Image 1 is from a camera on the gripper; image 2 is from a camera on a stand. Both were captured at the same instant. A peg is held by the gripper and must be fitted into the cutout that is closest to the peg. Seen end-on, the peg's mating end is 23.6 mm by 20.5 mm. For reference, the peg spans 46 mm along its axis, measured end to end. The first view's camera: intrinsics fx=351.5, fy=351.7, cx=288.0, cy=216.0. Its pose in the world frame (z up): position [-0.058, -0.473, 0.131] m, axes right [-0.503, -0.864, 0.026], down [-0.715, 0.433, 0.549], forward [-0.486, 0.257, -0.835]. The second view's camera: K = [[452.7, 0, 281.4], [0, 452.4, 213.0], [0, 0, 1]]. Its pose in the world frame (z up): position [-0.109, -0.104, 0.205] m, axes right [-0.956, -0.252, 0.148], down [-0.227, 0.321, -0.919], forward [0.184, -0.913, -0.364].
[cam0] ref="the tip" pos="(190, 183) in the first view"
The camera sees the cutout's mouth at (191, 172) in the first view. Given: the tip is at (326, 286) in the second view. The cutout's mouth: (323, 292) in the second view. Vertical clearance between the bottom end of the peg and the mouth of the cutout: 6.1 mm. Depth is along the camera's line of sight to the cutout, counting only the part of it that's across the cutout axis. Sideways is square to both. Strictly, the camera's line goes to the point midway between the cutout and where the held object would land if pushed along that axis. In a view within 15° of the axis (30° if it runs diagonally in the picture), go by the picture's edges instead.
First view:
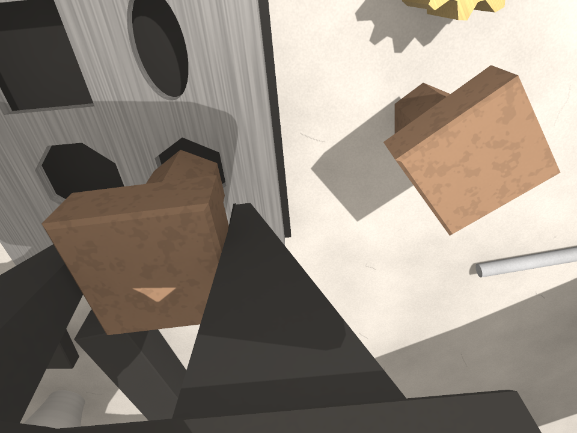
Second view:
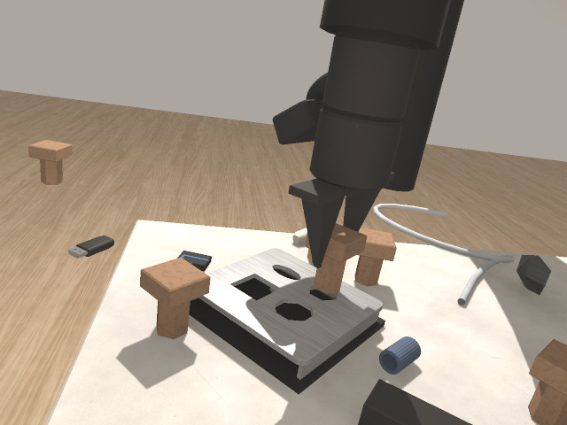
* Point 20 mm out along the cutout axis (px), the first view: (177, 202)
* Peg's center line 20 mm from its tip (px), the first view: (177, 215)
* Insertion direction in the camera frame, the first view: [-0.03, -0.55, 0.84]
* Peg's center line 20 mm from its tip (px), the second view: (331, 263)
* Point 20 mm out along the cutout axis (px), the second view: (328, 270)
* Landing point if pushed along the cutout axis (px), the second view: (325, 292)
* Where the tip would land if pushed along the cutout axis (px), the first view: (193, 175)

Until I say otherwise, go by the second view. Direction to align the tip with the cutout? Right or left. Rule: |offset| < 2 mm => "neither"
neither

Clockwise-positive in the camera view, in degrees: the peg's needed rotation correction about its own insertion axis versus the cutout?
2°

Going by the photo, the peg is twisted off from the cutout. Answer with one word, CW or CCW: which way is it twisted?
CCW

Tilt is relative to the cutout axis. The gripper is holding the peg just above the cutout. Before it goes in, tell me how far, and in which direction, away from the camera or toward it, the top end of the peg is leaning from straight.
2 degrees, away from the camera

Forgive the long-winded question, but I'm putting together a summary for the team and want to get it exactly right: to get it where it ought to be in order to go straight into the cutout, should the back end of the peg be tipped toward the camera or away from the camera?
Toward
